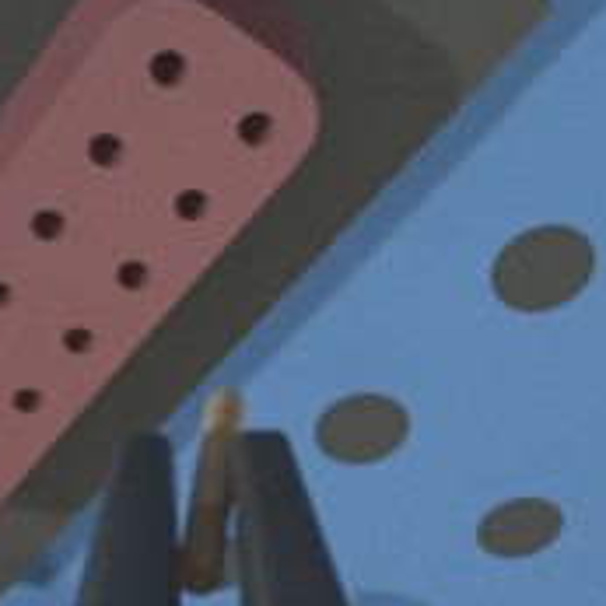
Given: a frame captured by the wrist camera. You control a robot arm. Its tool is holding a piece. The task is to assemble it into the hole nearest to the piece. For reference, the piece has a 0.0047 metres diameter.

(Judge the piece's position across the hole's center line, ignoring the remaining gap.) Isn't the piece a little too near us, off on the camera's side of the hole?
No
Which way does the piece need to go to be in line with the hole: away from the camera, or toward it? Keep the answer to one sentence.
It needs to go toward the camera.
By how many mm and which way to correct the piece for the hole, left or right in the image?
4 mm left
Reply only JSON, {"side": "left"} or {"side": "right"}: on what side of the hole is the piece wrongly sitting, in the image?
{"side": "right"}
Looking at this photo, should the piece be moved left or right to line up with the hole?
It should be moved left.
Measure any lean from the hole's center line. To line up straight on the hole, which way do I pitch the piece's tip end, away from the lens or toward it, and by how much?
Toward the lens, 7°
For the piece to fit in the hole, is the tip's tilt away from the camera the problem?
Yes
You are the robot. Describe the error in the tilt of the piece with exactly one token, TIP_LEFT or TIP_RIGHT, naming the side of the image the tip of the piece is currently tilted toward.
TIP_RIGHT
